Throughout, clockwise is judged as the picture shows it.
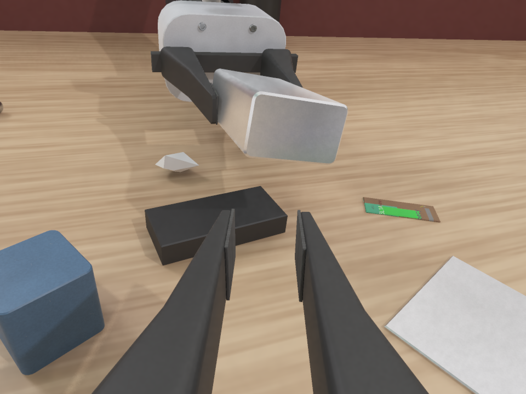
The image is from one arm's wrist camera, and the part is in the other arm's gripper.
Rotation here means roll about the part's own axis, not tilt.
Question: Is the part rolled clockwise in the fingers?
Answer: yes
